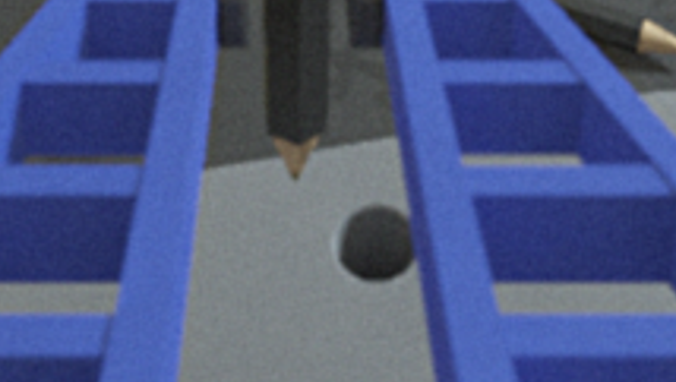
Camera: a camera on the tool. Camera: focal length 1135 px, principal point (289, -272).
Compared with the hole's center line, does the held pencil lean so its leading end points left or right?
left
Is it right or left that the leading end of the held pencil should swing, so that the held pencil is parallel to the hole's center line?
right
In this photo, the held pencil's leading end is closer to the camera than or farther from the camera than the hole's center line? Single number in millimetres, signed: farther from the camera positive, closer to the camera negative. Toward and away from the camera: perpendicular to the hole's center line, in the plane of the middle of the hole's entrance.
-2
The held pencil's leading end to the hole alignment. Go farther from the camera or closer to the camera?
farther
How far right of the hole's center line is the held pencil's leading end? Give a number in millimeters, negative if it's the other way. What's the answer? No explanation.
-8
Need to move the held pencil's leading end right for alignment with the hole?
yes
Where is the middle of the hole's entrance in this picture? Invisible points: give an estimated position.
(375, 242)
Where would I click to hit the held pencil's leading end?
(295, 178)
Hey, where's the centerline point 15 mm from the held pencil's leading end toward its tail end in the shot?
(295, 89)
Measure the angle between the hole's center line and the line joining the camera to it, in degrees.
34
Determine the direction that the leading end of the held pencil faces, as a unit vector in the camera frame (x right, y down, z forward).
[0.00, 0.85, 0.53]
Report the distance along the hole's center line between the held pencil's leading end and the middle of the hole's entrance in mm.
17 mm
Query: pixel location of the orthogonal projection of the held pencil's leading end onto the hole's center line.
(364, 155)
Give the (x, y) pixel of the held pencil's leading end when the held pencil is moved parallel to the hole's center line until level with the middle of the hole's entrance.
(310, 265)
